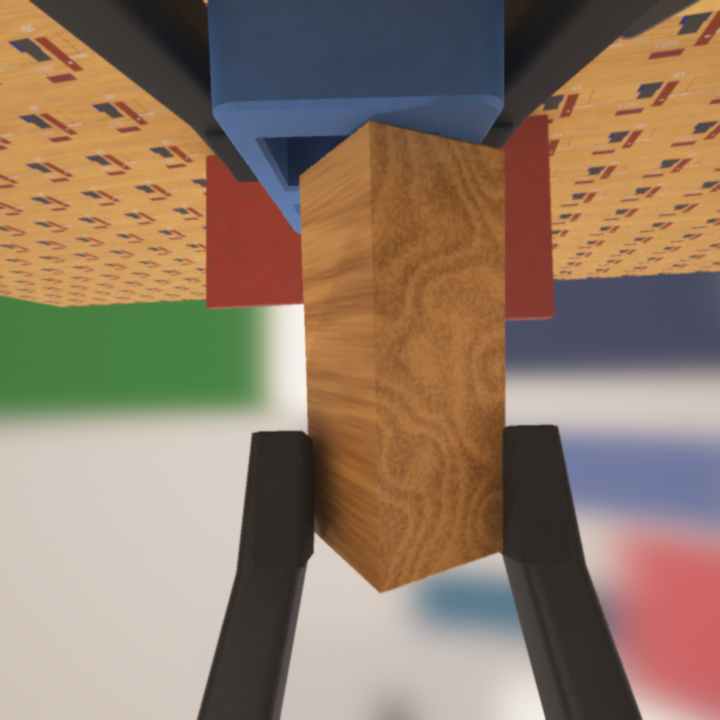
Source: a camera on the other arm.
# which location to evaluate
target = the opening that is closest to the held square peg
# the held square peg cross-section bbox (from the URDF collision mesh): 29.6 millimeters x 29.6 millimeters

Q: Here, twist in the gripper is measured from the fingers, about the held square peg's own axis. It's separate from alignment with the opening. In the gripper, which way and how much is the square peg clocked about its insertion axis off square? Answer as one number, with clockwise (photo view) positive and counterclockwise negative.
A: 29°

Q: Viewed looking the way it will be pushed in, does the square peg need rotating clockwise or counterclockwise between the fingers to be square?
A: counterclockwise

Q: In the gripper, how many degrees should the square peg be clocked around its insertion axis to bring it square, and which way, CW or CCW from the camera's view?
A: 29° CCW

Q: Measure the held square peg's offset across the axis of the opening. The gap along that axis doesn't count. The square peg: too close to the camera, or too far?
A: Too close

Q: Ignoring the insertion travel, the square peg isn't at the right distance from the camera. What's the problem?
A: It's too close to the camera.

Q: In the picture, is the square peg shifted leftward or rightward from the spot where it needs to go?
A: It's shifted rightward.

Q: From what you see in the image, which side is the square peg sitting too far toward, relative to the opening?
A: The right

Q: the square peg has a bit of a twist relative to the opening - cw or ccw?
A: cw
